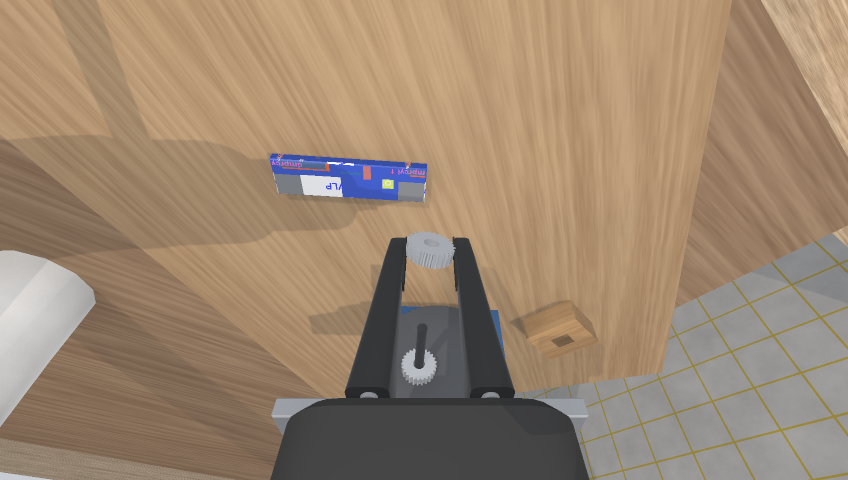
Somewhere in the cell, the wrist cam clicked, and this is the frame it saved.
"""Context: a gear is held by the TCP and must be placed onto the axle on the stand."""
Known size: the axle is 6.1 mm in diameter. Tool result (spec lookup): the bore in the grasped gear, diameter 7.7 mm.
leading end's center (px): [428, 255]
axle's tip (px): [422, 327]
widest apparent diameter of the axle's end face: 11 px
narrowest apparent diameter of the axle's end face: 9 px
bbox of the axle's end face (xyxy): [417, 323, 427, 332]
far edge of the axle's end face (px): [422, 323]
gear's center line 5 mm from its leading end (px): [430, 247]
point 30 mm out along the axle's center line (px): [425, 295]
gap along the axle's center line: 56.3 mm
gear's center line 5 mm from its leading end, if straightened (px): [429, 248]
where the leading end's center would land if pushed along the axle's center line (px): [422, 322]
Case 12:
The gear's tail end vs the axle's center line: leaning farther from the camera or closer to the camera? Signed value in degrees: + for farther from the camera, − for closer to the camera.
+16
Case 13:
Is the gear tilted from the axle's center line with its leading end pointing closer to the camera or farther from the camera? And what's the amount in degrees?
16° closer
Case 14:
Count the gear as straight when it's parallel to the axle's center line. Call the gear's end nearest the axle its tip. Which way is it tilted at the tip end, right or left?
left
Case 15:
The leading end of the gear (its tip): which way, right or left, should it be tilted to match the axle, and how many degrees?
Right, 7°
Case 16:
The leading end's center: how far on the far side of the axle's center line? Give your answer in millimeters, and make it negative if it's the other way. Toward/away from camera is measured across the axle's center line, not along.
+3.7
